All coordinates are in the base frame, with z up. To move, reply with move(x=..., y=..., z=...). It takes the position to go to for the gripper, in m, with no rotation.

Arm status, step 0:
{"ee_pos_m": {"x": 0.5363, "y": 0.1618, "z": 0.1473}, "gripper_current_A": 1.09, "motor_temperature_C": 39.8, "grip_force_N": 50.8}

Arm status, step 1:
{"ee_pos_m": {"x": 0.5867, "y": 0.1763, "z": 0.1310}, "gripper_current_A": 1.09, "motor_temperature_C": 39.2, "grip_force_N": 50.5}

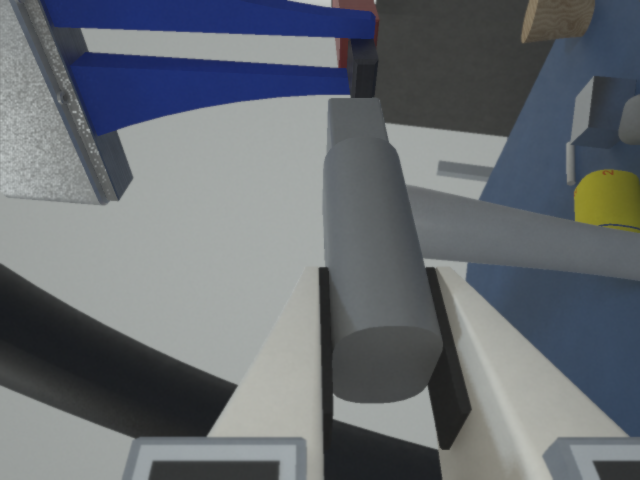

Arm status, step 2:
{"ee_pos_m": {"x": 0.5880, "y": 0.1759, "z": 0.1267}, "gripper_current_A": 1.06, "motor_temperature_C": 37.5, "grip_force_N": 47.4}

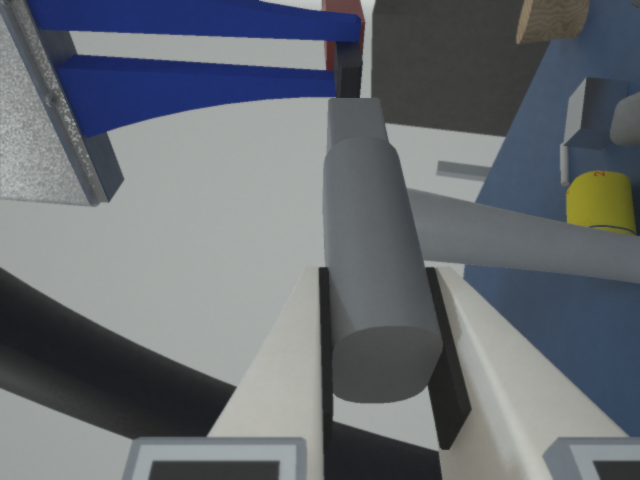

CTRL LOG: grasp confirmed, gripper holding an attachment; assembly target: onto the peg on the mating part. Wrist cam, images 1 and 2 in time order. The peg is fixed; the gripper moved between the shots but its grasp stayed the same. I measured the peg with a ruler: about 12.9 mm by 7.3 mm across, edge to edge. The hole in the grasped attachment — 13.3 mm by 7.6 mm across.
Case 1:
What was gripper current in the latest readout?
1.06 A
